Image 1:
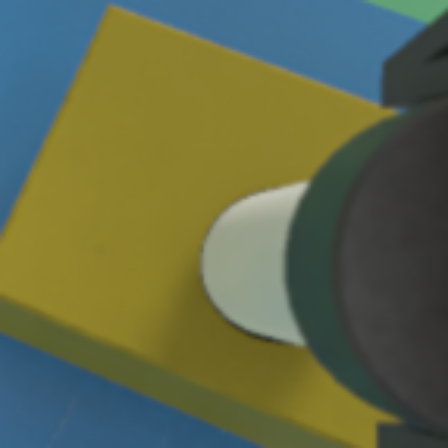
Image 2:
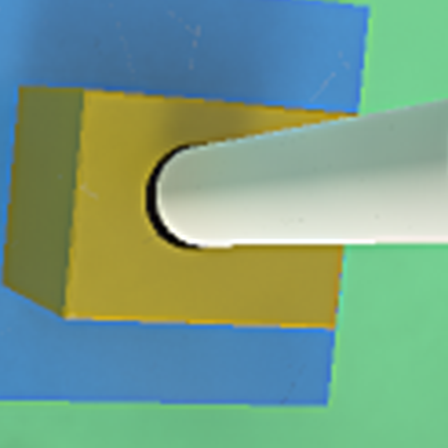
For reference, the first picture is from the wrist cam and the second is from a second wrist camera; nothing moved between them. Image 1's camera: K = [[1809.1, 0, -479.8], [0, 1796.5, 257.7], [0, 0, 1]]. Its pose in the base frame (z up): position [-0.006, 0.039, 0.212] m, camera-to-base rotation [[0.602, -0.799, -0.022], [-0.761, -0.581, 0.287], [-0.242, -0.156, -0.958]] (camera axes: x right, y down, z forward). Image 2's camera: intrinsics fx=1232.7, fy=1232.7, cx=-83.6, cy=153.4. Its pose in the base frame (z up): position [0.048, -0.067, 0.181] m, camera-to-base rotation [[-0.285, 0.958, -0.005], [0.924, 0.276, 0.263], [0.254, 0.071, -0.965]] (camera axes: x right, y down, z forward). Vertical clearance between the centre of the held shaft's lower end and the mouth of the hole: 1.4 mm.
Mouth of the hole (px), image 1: [283, 265]
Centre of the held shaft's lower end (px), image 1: [278, 263]
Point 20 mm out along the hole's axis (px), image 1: [315, 235]
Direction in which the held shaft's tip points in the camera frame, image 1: [0.25, 0.00, 0.97]
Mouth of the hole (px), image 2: [194, 196]
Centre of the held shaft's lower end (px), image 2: [202, 195]
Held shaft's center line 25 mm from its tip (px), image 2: [277, 188]
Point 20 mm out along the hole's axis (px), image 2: [257, 210]
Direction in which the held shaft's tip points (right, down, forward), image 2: [-0.21, 0.08, 0.97]
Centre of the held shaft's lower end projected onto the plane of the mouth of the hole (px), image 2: [198, 195]
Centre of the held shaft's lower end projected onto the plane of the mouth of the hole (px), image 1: [276, 265]
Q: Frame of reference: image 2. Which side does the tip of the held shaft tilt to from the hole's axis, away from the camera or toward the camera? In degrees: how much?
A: 4° away
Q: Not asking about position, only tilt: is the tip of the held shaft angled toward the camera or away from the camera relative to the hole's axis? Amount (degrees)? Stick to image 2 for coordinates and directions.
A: 4° away
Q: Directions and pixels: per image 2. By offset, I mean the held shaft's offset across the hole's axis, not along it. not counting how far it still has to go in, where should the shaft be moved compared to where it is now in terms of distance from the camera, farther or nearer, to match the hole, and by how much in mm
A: nearer, 1 mm
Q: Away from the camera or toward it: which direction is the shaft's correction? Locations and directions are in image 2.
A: Toward the camera.
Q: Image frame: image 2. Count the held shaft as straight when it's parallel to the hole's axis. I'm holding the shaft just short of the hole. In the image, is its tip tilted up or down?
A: Down
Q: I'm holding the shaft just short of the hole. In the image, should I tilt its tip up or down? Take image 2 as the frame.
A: Up
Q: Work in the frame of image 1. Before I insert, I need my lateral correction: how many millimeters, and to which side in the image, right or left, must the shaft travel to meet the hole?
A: 1 mm, right
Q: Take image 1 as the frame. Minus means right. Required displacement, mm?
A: -1 mm
